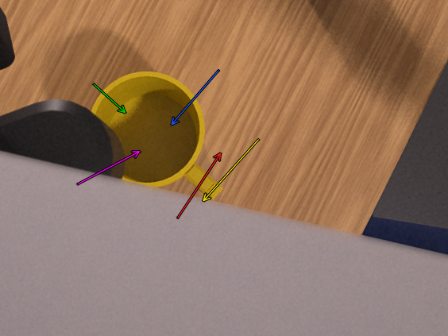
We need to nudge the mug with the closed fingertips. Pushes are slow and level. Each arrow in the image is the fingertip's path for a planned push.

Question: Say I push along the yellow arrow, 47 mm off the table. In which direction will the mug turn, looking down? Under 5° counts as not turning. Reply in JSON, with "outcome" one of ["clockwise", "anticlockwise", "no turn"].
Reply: {"outcome": "clockwise"}
